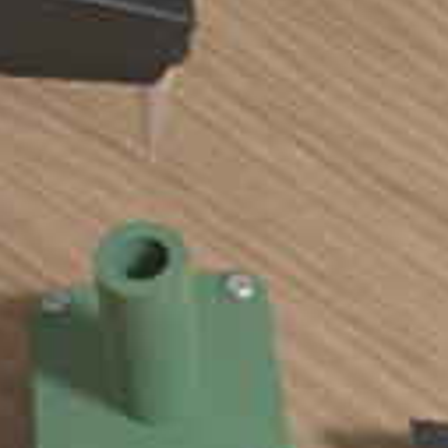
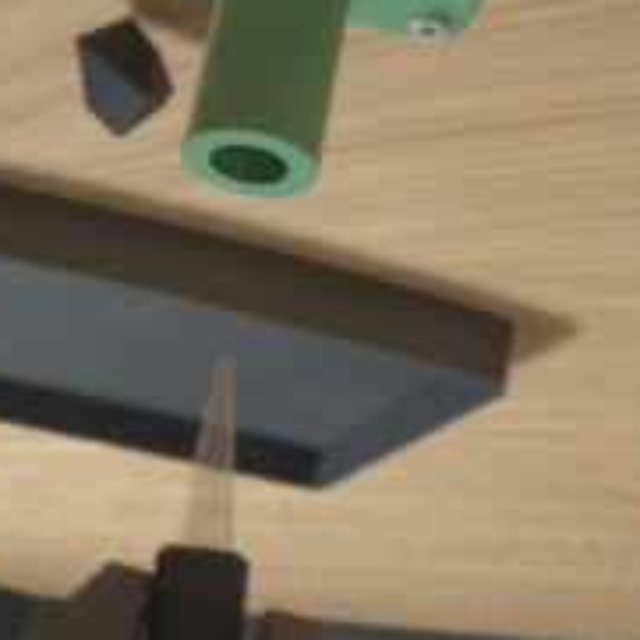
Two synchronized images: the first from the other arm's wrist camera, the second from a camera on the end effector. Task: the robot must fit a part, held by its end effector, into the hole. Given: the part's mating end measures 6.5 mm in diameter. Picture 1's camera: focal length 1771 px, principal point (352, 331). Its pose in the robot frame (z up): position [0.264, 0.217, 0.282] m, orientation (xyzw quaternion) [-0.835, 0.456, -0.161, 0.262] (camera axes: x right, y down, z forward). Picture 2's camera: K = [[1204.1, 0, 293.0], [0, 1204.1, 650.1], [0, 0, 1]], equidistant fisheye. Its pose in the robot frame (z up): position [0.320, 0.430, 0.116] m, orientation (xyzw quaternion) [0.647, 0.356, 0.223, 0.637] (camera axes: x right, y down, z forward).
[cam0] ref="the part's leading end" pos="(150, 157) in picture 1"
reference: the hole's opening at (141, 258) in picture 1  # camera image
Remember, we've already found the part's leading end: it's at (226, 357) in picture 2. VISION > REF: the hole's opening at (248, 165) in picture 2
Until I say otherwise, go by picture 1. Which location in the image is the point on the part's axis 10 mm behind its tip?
(151, 110)

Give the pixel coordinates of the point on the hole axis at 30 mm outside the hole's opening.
(127, 135)

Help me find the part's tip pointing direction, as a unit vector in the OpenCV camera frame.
[-0.12, 0.65, 0.75]

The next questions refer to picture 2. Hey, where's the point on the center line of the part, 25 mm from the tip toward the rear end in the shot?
(200, 581)

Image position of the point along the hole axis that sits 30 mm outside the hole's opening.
(199, 411)

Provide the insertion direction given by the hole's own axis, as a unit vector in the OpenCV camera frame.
[0.16, -0.98, 0.09]

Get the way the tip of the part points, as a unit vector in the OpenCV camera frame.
[0.11, -0.99, -0.02]

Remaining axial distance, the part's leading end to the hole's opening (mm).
22.4 mm

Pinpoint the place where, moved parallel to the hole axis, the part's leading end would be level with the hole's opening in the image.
(261, 179)

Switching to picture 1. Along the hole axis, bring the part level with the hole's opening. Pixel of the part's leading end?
(158, 247)

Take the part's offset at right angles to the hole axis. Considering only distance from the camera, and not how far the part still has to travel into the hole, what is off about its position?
It is too far from the camera

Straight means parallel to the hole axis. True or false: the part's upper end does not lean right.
false
